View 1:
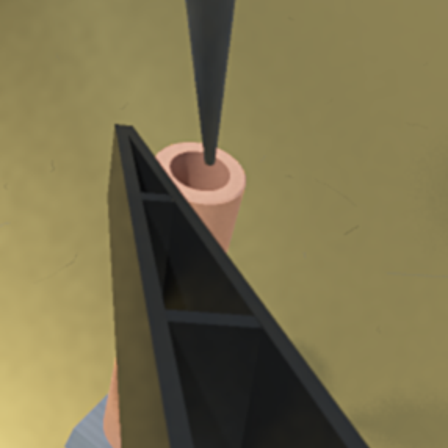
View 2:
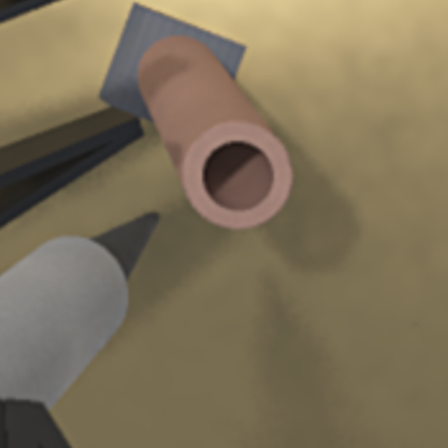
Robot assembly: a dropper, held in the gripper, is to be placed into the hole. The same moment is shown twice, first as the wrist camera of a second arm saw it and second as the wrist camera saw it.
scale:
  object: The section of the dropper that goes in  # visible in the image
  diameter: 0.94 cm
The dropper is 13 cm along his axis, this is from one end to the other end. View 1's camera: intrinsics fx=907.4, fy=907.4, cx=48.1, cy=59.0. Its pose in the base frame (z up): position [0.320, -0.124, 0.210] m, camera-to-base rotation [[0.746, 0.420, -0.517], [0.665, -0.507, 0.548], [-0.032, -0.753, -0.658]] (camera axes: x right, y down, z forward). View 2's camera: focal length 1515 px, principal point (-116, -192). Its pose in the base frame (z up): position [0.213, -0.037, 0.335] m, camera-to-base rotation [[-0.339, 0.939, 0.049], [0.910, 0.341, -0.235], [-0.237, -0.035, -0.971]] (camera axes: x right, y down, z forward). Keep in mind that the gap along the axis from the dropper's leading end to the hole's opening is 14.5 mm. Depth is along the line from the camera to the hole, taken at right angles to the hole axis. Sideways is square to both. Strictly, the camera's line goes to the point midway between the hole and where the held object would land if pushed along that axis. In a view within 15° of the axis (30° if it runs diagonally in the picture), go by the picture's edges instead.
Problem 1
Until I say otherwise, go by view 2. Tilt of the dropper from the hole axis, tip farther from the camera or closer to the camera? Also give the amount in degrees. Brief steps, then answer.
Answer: Tip at (153, 216)
50 mm back along its center line: (84, 282)
If it were straight, that would be at (196, 339)
The difference has a component of 90.5 px closer to the camera
At about 8.27 px/mm, that's 90.5 / 8.27 = 10.9 mm
Its back end leans asin(10.9 / 50) = 13° that way, so its tip points farther from the camera
=> farther, 13°
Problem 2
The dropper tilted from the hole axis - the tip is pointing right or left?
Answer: right
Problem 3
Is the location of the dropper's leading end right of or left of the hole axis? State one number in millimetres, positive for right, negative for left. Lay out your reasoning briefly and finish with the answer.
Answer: Tip at (153, 216), hole at (237, 175)
Gap along the axis ≈ 14.5 mm
Pushed straight in, it lands at (144, 190)
Its miss has a component of 90.5 px left
Scale that way ≈ 6.18 px/mm
Offset = 90.5 / 6.18 = 14.6 mm
=> -14.6
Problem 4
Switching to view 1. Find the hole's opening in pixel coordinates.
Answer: (199, 170)
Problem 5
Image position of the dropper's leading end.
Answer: (209, 161)
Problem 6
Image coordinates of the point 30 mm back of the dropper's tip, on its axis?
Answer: (210, 31)
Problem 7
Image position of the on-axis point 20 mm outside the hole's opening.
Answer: (219, 84)
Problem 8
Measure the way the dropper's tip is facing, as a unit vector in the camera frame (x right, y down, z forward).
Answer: [0.12, 0.70, 0.71]
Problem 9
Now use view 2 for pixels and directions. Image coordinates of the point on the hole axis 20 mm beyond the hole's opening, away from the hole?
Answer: (259, 211)
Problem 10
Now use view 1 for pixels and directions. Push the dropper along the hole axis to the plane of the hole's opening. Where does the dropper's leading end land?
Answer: (194, 225)
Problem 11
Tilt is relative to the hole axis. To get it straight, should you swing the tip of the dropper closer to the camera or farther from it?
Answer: closer
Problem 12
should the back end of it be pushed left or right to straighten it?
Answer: right
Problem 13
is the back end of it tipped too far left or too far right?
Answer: left
